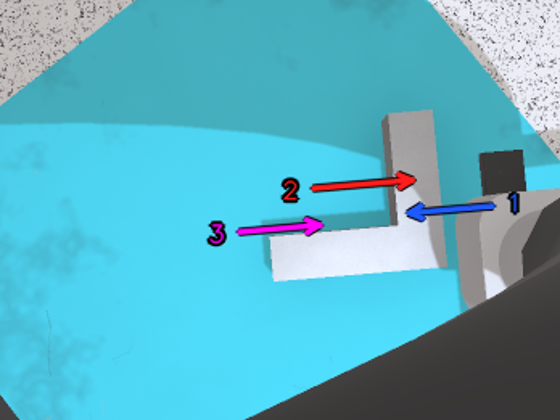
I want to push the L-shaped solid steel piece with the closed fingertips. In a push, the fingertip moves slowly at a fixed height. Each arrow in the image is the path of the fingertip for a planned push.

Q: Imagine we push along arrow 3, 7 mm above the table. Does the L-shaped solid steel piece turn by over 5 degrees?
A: No
